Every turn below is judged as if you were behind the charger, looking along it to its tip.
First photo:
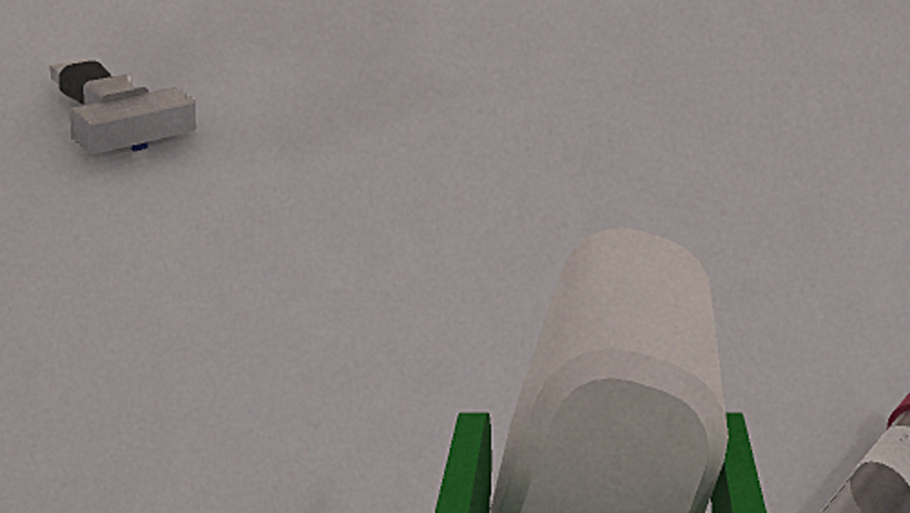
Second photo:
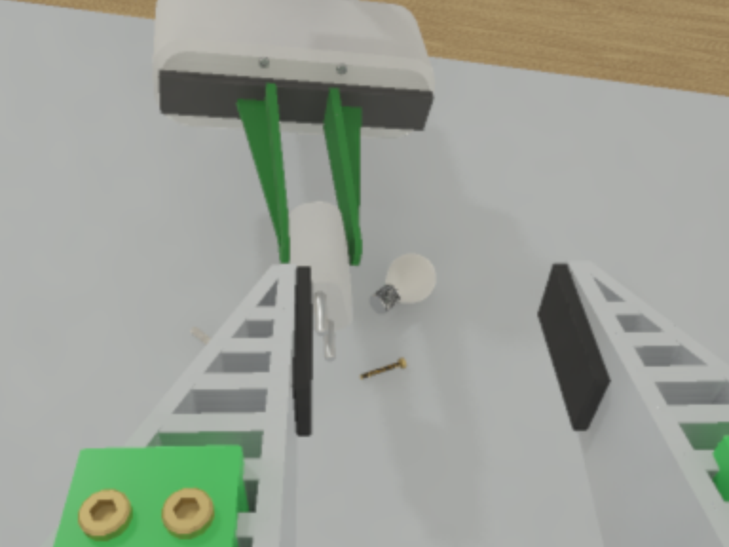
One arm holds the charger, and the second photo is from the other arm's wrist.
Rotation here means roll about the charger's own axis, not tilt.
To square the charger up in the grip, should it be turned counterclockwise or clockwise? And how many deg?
counterclockwise, 18°
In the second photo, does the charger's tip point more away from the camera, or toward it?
toward
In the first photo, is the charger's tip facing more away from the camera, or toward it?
away
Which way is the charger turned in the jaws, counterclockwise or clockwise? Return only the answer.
clockwise
